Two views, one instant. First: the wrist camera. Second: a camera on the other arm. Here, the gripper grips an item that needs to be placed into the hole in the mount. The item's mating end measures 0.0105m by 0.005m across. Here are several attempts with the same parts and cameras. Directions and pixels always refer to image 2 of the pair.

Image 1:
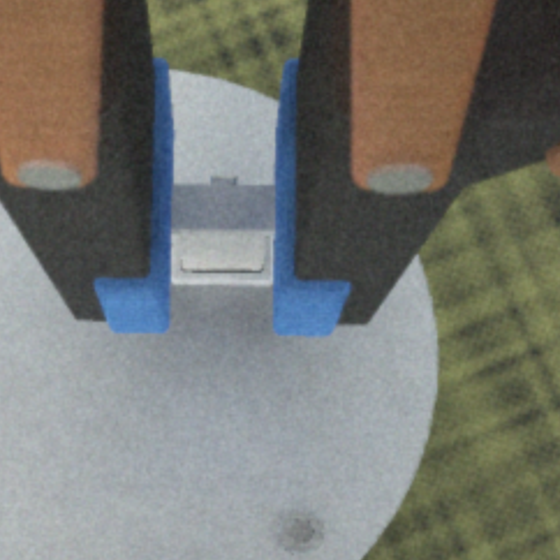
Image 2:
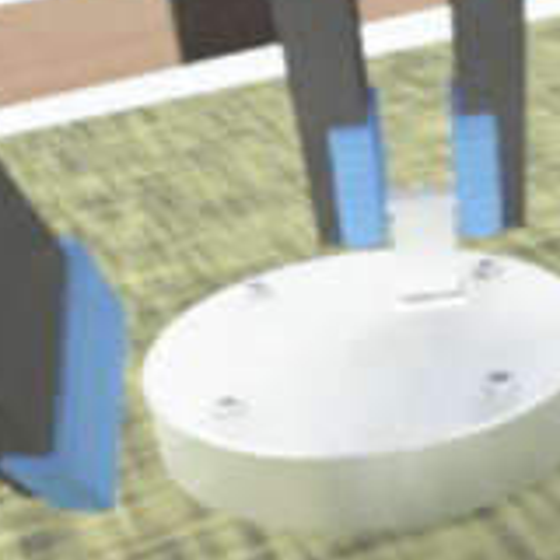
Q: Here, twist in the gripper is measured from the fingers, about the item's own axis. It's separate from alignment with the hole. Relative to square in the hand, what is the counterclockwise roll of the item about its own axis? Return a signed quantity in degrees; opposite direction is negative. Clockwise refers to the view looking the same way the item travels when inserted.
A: 0.0

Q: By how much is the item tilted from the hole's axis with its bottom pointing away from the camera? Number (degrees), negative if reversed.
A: 0.0

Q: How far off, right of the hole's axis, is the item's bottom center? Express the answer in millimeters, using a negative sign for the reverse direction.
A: 0.0

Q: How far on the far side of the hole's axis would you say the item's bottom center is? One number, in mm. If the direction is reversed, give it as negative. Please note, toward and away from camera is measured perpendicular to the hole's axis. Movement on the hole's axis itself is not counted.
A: 0.0

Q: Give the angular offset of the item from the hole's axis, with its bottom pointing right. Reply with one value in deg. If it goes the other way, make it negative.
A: 0.0

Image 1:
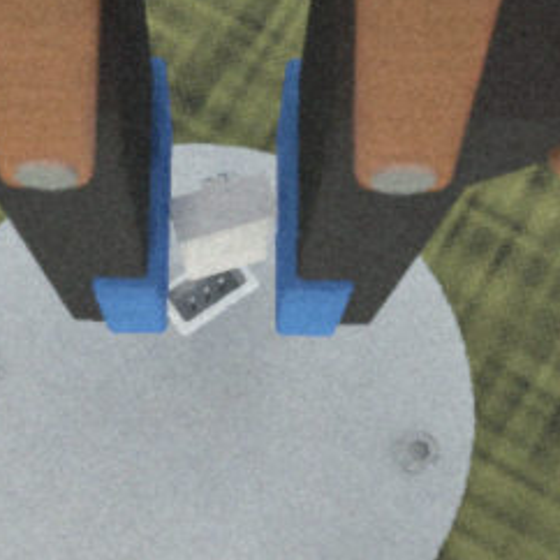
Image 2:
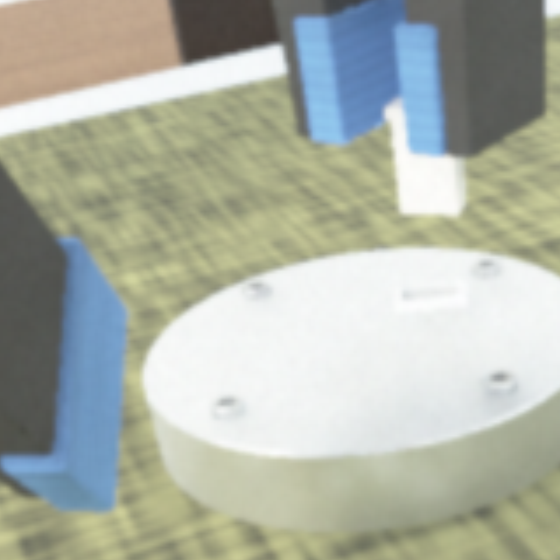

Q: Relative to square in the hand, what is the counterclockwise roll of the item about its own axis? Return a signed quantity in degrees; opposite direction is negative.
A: 17.6

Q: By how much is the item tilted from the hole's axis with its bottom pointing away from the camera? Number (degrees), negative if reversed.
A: -0.4

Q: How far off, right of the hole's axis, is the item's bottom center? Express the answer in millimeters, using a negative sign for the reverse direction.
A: 2.0

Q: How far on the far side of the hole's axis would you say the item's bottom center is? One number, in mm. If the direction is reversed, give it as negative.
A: -1.0

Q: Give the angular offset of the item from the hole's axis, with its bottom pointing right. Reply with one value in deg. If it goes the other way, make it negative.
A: -0.2

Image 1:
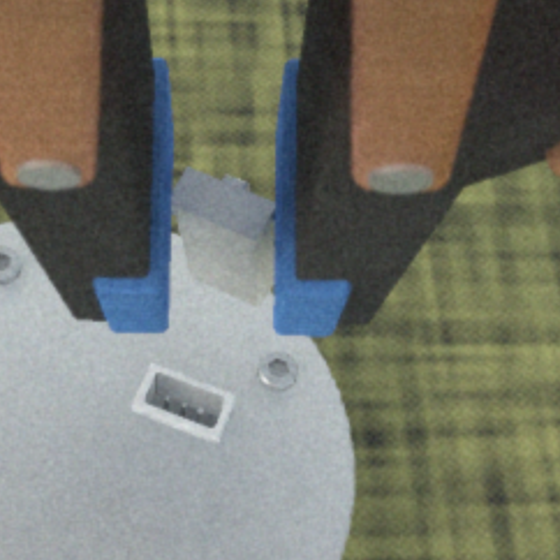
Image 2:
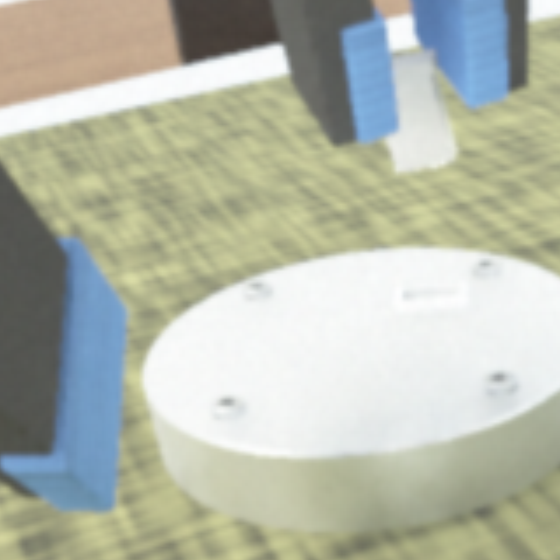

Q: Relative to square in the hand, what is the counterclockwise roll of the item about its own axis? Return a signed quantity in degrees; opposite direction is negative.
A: -27.9

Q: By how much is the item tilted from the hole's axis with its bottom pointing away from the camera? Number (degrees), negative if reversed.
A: 5.2

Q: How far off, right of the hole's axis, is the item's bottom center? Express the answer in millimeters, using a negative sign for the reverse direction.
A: 1.6

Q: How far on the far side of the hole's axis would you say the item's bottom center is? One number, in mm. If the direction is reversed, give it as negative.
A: 9.1

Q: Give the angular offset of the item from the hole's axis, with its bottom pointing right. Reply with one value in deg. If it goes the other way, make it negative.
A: 10.1

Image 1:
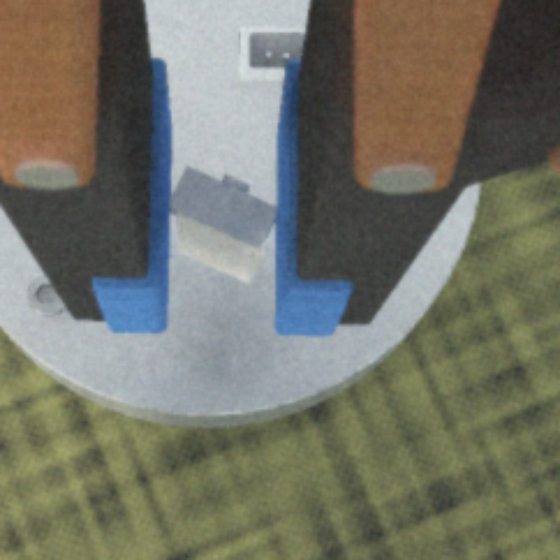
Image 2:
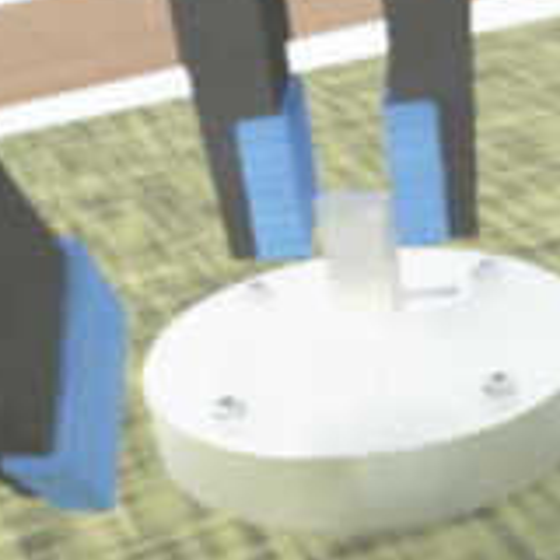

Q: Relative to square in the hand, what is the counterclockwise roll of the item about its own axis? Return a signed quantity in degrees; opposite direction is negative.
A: -24.9

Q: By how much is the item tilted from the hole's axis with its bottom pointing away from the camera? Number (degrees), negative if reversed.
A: -1.6

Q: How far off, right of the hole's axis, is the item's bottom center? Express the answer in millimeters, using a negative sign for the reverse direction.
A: -10.5

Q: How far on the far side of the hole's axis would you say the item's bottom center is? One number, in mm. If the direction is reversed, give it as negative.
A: -32.2

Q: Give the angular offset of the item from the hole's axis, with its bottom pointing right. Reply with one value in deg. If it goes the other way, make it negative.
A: -0.1
